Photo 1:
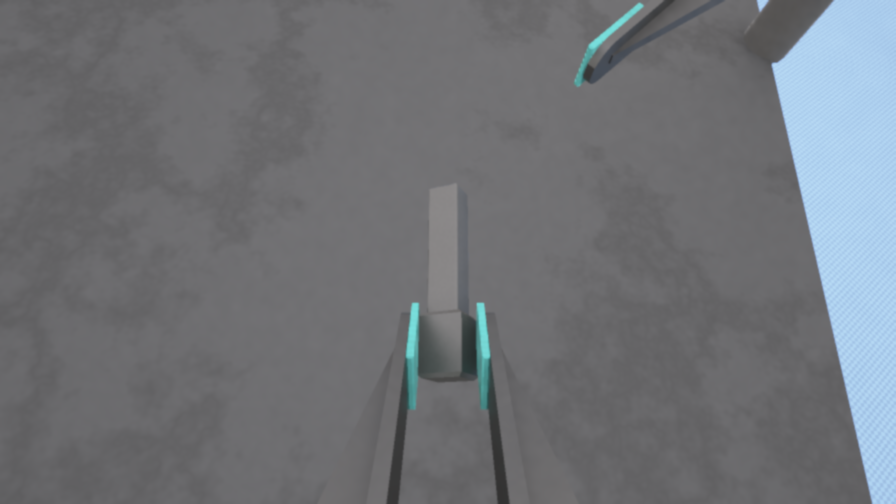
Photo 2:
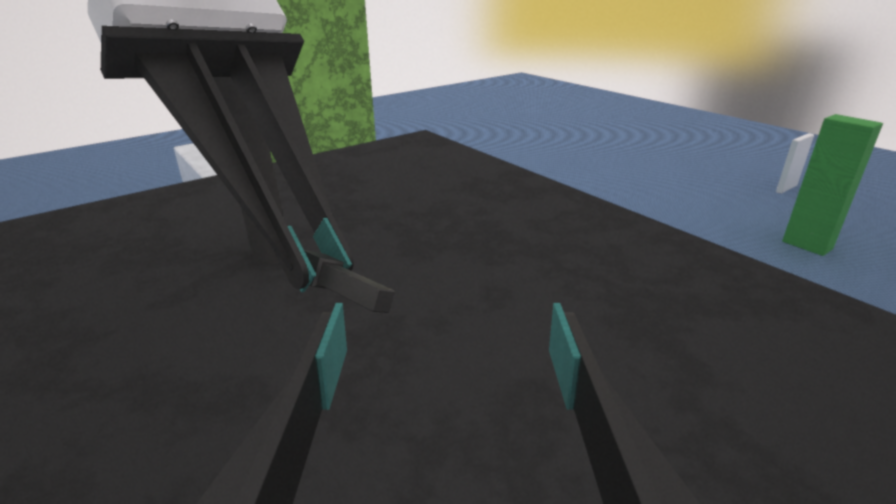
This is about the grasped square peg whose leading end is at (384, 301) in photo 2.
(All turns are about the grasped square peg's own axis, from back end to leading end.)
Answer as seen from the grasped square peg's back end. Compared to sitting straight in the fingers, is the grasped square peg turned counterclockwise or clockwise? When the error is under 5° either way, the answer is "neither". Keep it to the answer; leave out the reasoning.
Counterclockwise
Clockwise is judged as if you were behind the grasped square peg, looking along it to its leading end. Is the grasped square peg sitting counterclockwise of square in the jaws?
Yes
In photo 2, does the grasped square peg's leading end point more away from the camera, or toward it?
Toward
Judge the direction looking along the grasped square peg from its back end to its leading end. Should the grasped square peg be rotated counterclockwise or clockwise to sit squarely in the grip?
Clockwise
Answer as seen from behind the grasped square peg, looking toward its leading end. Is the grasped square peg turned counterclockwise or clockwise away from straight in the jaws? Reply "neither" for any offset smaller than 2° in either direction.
Counterclockwise
